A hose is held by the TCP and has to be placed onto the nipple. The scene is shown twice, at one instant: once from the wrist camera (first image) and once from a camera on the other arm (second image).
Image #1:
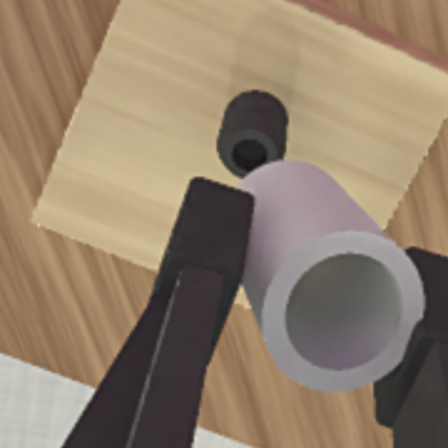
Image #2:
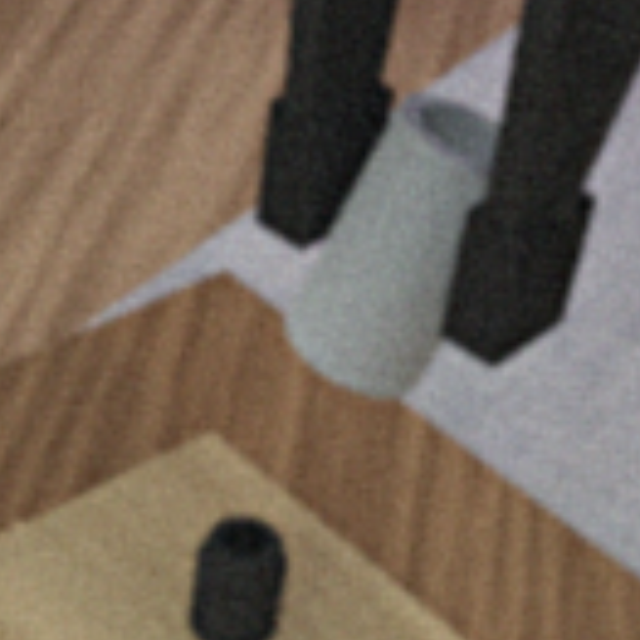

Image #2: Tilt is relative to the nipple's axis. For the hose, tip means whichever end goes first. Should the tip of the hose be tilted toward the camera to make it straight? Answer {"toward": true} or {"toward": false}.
{"toward": false}

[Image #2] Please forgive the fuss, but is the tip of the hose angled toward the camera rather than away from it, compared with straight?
Yes

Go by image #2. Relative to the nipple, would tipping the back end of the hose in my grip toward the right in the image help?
No

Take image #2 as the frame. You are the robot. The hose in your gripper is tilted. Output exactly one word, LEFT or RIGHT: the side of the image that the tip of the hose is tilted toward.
LEFT

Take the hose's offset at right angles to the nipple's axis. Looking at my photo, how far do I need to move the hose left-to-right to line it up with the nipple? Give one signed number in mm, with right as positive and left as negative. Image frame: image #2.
-8.7 mm

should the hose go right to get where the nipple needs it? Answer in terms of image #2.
no

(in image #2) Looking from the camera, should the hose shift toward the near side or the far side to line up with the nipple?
Near side

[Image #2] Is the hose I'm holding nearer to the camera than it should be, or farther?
It's farther than it should be.
